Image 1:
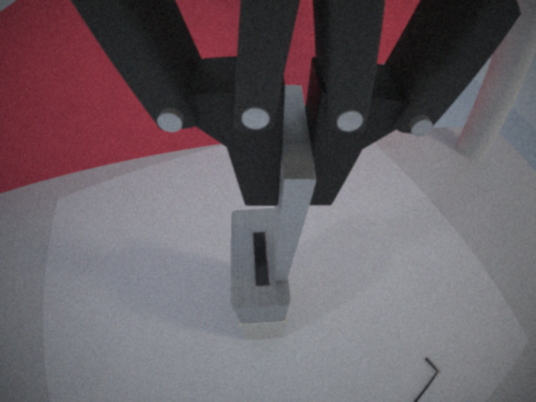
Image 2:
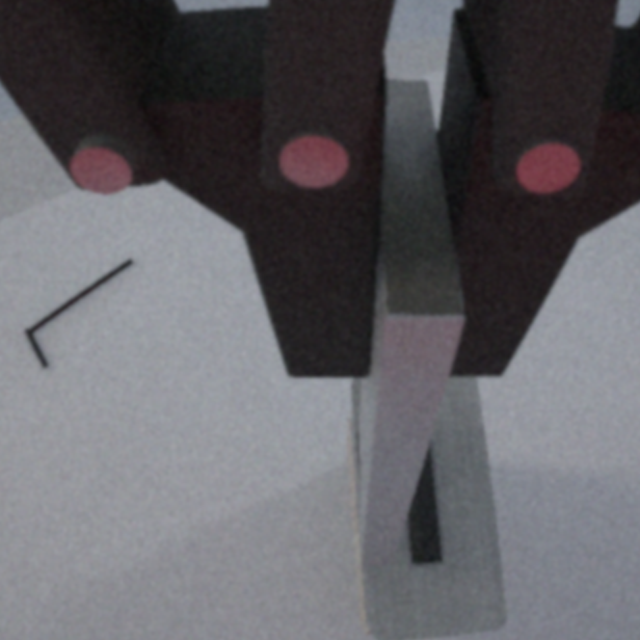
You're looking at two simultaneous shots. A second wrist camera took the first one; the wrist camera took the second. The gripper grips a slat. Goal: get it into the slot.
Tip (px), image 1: [280, 250]
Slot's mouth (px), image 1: [260, 256]
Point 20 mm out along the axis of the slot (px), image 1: [259, 236]
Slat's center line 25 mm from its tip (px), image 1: [282, 231]
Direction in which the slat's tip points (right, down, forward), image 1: [0.00, 0.52, 0.85]
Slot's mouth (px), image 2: [420, 489]
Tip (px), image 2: [374, 490]
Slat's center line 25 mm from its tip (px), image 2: [380, 443]
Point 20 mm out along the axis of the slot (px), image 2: [432, 471]
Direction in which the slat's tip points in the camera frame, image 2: [0.00, 0.52, 0.85]
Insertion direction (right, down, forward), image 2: [0.00, 0.37, 0.93]
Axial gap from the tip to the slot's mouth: 4.6 mm
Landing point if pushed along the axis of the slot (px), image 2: [373, 494]
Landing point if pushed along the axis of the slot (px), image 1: [279, 255]

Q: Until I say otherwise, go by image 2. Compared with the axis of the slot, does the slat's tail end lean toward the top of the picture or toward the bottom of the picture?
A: Up

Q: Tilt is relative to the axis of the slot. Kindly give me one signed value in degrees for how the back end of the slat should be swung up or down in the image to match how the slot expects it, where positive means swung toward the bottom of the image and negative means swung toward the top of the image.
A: +10°

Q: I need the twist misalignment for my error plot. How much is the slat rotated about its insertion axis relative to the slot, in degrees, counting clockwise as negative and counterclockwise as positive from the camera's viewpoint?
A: -4°

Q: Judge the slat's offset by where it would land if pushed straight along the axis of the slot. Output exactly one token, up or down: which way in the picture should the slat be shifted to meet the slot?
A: up

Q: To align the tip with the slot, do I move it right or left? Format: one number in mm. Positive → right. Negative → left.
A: +10.1
